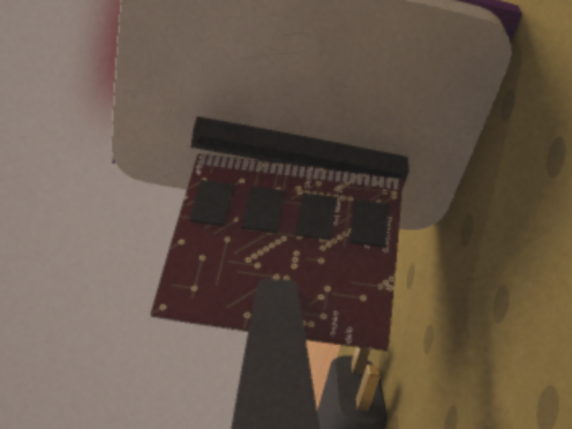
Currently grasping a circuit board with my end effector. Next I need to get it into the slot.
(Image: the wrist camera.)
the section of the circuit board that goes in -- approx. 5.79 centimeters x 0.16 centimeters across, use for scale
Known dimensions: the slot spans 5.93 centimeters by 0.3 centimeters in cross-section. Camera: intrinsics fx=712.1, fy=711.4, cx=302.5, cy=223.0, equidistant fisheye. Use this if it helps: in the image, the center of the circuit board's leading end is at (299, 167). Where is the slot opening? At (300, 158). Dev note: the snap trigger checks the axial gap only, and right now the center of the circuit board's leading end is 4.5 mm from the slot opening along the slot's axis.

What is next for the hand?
Tilt the circuit board's back end 5 degrees right and 14 degrees toward the camera, pivoting on its leading end. Roll it 9 degrees clockwise, as seen from its back end. Then slide it straight in.
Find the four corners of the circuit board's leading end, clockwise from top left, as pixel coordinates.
(200, 153), (400, 178), (399, 181), (201, 157)
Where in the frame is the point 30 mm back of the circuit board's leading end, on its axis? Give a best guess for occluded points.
(282, 257)
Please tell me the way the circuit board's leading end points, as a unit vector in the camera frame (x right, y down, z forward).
[0.14, -0.81, 0.57]
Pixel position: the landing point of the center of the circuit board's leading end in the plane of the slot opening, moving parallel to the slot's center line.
(300, 157)
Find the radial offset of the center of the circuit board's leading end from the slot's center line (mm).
0.4 mm
